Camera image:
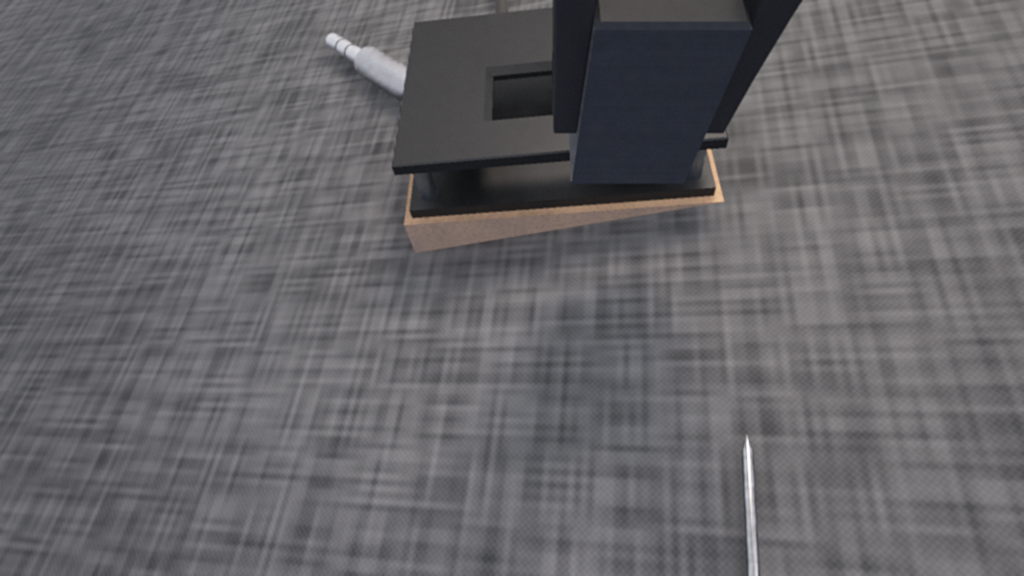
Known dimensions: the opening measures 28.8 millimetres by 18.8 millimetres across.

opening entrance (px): [543, 87]
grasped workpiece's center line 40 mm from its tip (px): [664, 9]
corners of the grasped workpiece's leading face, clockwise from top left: [572, 135], [671, 135], [678, 182], [574, 182]
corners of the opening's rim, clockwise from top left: [492, 70], [592, 60], [598, 105], [490, 115]
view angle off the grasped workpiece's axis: 39°
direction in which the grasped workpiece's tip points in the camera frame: [0.00, 0.43, 0.90]

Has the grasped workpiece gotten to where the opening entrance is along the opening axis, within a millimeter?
no
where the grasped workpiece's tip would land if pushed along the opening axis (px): [622, 179]

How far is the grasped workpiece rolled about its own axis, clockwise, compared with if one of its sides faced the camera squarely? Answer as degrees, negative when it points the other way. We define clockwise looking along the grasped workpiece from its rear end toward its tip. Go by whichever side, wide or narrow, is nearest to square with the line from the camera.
-17

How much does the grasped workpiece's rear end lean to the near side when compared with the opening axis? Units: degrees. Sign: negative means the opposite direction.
7

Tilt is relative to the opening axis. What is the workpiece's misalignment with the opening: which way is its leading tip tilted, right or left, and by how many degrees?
Left, 7 degrees

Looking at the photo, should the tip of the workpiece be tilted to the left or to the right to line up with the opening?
To the right.

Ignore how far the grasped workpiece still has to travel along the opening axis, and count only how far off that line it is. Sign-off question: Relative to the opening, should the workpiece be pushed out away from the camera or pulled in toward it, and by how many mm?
Out away from the camera, 35.4 mm
